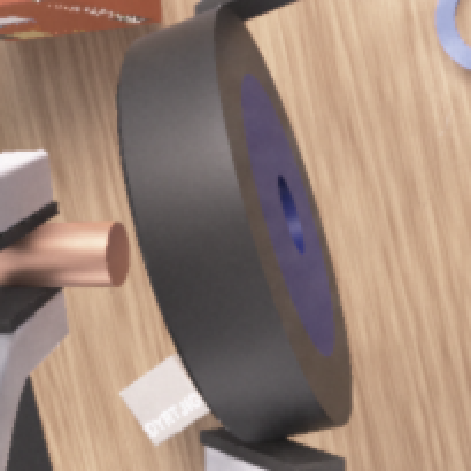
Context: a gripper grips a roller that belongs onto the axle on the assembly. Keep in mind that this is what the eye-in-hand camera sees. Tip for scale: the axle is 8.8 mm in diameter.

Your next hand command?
Swing the roller's rear end 15 degrees toward the bottom of the picture, pivoting on its leading end. Move the roller 1.8 mm toward the bottom of the picture and 2.6 mm nearer to the camera. Then guide it straight on.
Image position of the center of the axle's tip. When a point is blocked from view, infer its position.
(118, 254)
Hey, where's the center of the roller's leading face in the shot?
(203, 240)
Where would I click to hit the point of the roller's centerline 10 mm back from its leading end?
(277, 218)
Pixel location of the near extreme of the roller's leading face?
(134, 238)
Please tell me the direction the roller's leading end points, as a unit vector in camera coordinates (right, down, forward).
[-0.89, 0.25, 0.37]
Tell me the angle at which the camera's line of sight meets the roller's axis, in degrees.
75 degrees
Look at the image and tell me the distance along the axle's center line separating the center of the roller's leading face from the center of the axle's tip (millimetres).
11.0 mm
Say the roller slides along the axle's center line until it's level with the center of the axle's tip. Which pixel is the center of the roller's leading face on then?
(125, 241)
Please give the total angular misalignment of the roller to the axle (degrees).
15 degrees
